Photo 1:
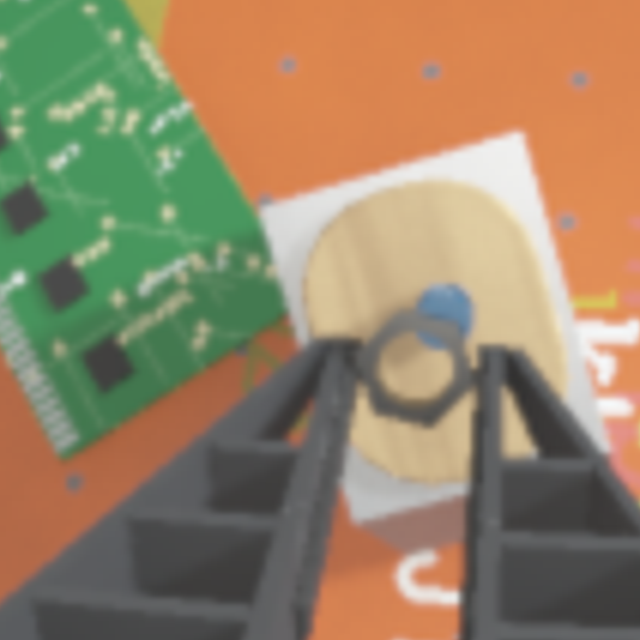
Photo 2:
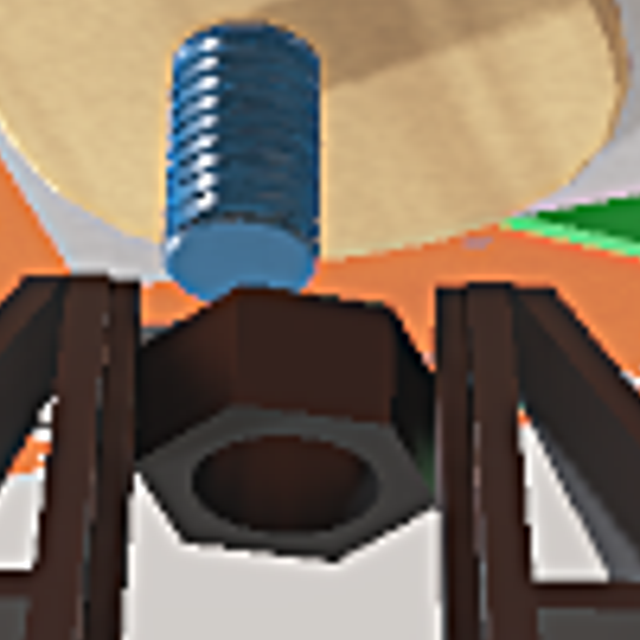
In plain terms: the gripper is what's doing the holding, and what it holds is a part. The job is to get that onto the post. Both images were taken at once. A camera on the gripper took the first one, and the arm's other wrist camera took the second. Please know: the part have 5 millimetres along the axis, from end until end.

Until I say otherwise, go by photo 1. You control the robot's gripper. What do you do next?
Swing the part's back end 2° toward the bottom of the picture, pivoting on its leading end. Move the part 2.1 mm to the right and 3.2 mm toward the top of the picture. Then slide it straight on.
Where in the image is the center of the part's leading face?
(417, 363)
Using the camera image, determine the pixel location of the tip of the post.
(442, 321)
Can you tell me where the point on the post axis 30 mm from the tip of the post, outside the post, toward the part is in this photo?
(428, 369)
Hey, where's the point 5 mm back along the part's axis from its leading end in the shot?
(415, 370)
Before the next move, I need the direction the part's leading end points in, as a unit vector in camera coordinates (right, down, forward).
[0.01, 0.00, 1.00]
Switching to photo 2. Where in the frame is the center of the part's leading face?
(289, 359)
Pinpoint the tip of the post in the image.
(240, 265)
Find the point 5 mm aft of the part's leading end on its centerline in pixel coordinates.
(285, 483)
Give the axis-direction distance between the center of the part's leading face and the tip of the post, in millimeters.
6.4
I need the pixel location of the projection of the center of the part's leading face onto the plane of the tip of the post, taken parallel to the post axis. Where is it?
(292, 213)
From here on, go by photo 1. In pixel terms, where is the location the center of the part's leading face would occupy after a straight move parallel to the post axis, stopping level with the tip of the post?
(420, 354)
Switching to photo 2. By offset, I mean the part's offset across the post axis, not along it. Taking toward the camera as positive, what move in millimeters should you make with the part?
-3.3 mm
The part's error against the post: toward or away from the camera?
Toward
